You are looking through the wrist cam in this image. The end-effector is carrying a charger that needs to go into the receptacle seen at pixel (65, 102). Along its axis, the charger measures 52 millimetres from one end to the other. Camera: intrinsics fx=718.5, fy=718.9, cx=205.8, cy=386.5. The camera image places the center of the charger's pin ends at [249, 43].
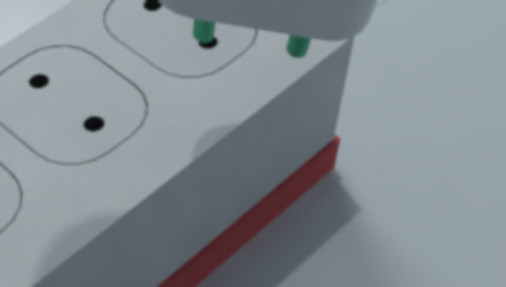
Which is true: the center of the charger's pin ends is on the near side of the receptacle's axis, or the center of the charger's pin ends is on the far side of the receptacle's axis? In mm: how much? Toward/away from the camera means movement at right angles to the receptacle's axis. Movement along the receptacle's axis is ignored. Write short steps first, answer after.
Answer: Bottom at [249, 43], receptacle at [65, 102]
Gap along the axis ≈ 17.8 mm
Pushed straight in, it lands at [246, 112]
Its miss has a component of 24.4 px to the near side
Scale that way ≈ 3.27 px/mm
Offset = 24.4 / 3.27 = 7.5 mm
Final answer: near side, 7.5 mm
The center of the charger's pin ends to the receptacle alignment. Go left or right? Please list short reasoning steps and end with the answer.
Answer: Bottom at [249, 43], receptacle at [65, 102]
Gap along the axis ≈ 17.8 mm
Pushed straight in, it lands at [246, 112]
Its miss has a component of 178.5 px right
Scale that way ≈ 4.46 px/mm
Offset = 178.5 / 4.46 = 40.0 mm
Final answer: left
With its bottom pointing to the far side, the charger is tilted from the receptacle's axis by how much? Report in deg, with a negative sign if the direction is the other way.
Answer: 10
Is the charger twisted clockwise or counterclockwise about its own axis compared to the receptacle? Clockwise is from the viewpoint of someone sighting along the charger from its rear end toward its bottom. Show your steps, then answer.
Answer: Across its bottom, its midline runs from [192, 33] to [306, 52]
Matched to the receptacle, that would run from [209, 7] to [291, 80]
So it's rolled about 38° counterclockwise
Final answer: counterclockwise
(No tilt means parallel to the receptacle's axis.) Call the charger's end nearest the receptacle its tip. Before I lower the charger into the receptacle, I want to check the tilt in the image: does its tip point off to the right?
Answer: No
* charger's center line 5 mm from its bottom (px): [253, 24]
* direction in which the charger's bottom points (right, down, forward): [-0.10, 0.28, 0.96]
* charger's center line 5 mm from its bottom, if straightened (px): [250, 21]
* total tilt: 11 degrees
